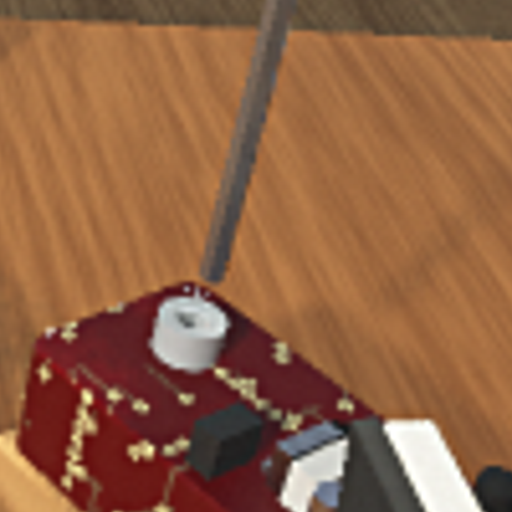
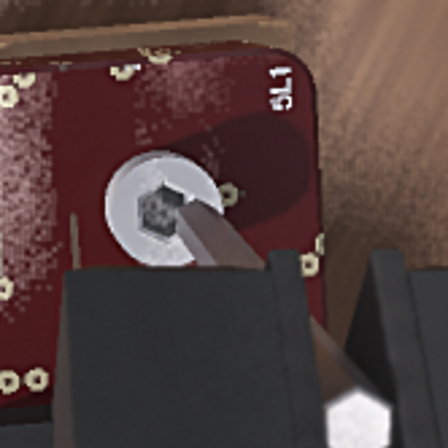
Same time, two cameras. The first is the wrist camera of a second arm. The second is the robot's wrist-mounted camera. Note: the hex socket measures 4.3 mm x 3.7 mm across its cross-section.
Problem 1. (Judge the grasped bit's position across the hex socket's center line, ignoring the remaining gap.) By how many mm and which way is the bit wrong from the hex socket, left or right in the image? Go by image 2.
1.5 mm right

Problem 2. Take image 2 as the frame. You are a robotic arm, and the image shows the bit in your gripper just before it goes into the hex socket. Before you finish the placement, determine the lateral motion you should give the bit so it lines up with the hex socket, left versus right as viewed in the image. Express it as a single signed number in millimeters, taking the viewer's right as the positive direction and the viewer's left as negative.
-1.5 mm
